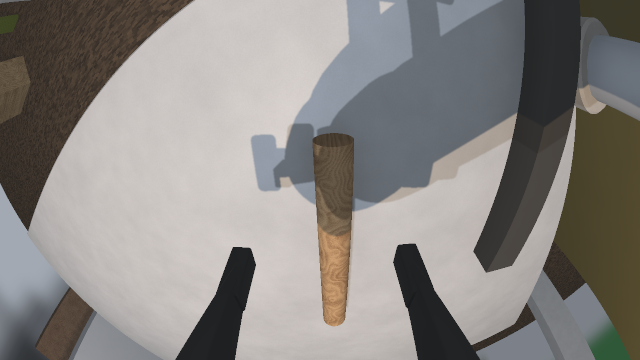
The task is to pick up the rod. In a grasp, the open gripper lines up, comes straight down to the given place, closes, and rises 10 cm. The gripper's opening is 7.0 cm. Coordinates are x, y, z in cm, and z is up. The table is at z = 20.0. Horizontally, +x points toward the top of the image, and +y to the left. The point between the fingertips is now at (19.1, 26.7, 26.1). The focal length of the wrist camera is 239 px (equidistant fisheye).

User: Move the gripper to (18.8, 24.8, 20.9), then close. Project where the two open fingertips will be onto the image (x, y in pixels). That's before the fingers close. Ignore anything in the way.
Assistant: (300, 202) and (402, 199)

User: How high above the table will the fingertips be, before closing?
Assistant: 0.9 cm

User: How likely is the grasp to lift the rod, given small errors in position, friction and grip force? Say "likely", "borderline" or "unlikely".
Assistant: likely

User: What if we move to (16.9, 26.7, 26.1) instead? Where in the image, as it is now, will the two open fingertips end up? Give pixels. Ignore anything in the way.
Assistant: (261, 282) and (386, 279)

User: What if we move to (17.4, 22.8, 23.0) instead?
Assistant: (329, 239) and (432, 233)

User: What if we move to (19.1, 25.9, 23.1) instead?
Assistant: (277, 219) and (395, 216)

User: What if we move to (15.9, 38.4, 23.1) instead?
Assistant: (139, 242) and (208, 249)

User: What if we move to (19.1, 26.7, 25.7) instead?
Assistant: (255, 251) and (393, 248)

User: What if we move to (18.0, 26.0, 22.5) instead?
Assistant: (279, 226) and (388, 224)

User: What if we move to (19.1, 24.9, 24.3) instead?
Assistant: (294, 233) and (417, 228)
